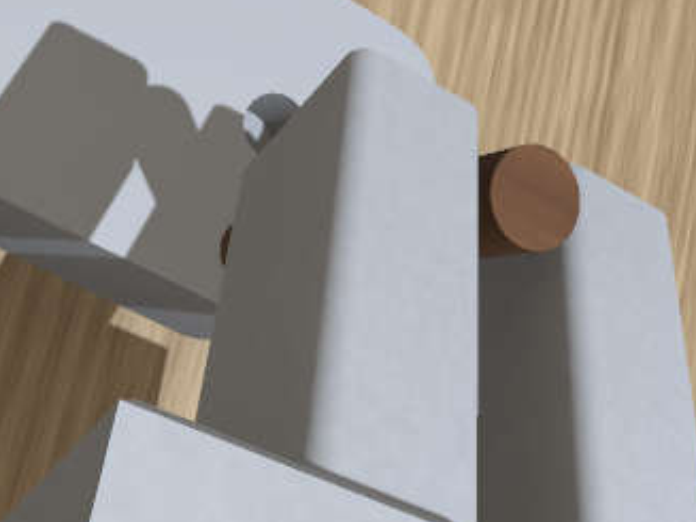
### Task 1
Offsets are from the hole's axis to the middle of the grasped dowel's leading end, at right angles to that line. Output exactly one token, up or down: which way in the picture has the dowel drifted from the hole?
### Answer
down
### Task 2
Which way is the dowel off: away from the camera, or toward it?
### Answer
toward
